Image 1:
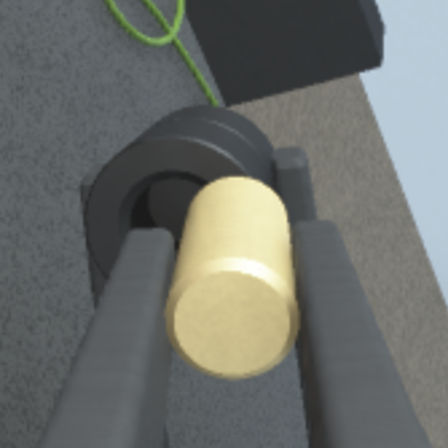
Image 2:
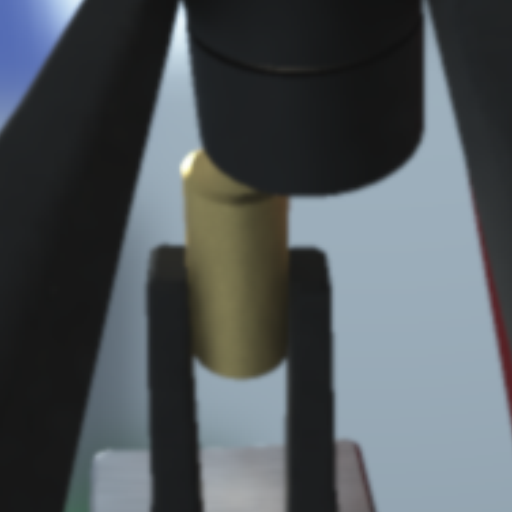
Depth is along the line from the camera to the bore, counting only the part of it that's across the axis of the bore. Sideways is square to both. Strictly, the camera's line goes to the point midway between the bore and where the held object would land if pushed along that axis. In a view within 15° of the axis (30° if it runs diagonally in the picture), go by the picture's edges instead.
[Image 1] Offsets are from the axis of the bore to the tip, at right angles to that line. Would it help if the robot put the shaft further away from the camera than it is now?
Yes
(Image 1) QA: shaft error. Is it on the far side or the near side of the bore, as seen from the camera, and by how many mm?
Near side, 7 mm
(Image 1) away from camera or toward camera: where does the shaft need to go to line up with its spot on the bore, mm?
away from camera, 7 mm
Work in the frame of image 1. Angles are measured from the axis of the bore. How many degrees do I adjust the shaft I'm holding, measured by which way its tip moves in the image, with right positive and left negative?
5°
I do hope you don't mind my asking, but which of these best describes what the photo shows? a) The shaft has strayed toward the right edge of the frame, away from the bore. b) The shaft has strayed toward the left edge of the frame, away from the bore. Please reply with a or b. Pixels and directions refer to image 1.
a
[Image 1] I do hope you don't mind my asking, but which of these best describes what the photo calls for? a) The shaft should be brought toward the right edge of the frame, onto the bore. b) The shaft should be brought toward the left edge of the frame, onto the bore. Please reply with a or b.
b
